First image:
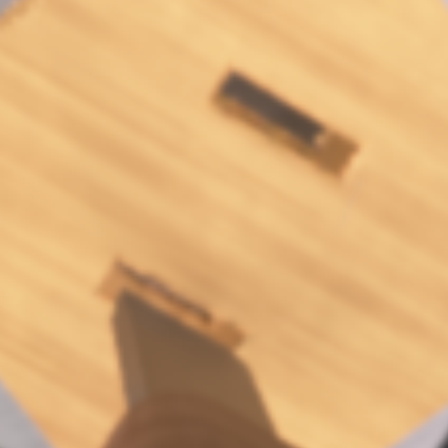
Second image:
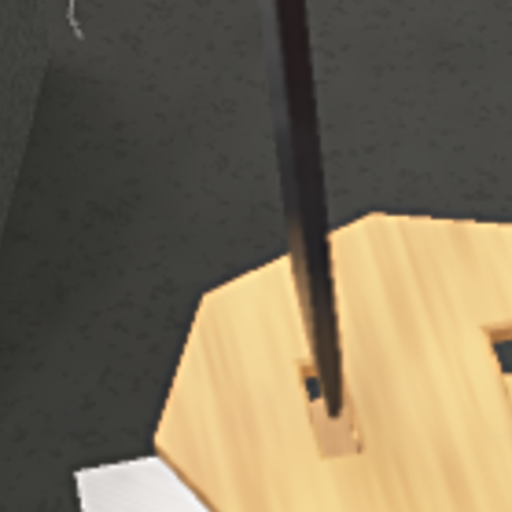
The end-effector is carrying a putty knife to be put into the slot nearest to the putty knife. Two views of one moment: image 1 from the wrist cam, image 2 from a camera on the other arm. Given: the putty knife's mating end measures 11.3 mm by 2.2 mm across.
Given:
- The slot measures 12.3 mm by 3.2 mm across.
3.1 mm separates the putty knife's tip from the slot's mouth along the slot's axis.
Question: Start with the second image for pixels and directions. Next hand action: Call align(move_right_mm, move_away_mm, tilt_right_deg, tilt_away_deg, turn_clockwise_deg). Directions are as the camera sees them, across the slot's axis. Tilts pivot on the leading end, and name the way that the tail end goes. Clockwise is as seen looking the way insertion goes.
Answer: align(0.2, -0.1, -1, 0, 0)
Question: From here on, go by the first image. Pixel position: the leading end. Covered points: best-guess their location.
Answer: (174, 324)
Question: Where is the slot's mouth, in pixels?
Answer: (174, 315)
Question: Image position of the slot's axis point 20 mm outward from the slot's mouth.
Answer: (188, 367)
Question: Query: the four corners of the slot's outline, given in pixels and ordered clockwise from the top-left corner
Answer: (119, 261), (247, 335), (227, 368), (99, 295)
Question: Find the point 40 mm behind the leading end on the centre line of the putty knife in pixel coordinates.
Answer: (210, 439)
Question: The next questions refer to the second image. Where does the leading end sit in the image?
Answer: (324, 379)
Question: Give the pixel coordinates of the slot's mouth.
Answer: (329, 404)
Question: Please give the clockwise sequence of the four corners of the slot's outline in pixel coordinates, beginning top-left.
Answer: (298, 362), (333, 356), (360, 448), (325, 455)
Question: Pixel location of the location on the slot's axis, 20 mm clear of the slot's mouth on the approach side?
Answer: (307, 229)
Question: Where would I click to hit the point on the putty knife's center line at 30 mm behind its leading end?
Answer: (291, 95)
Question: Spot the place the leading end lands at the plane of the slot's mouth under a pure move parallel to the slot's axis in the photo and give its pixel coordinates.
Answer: (327, 404)
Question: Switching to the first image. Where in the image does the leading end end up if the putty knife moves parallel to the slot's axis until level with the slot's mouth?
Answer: (171, 316)
